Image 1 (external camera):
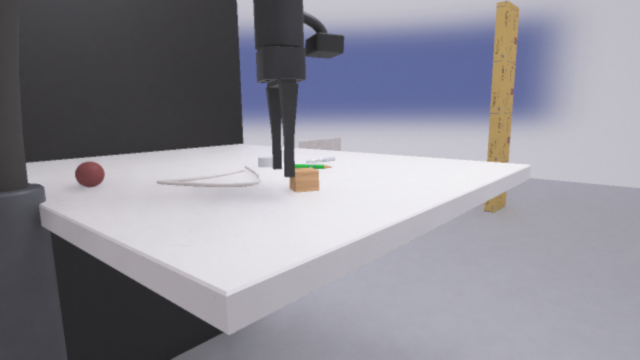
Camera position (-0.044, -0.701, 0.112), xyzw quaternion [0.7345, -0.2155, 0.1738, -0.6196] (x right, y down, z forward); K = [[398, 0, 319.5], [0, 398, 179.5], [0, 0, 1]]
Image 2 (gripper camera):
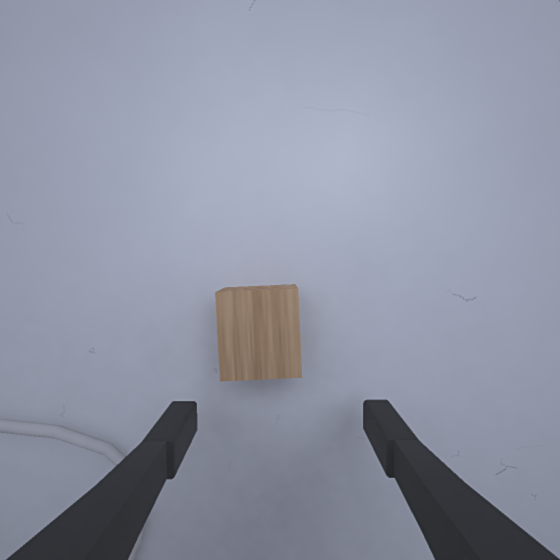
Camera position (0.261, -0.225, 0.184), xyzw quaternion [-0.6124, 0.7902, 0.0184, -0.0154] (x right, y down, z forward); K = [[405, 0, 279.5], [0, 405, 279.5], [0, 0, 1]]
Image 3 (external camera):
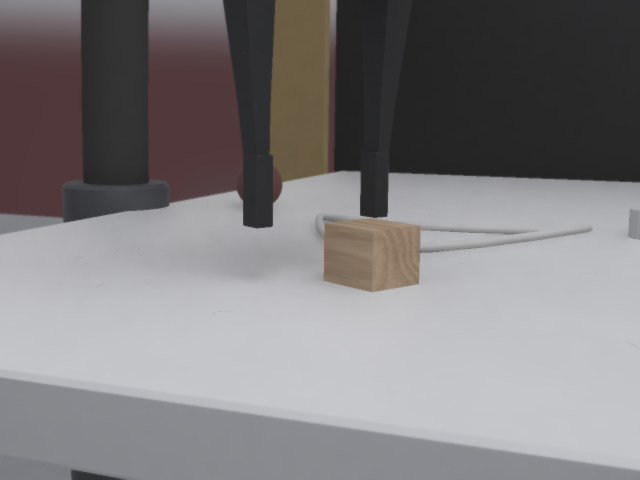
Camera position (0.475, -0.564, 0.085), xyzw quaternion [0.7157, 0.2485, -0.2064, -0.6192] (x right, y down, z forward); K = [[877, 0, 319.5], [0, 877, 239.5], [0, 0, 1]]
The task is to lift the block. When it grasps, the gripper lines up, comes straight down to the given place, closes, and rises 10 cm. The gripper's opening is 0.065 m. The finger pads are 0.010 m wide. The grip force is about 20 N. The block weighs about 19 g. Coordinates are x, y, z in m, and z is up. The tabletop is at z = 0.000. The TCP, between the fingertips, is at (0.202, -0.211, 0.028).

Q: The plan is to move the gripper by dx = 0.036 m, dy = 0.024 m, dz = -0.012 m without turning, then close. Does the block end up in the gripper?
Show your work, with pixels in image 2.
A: Open fingertips: (126, 337) and (281, 336)
Their height above the table: 0.016 m
Way in: a finger hits the block at (285, 357).
Answer: No
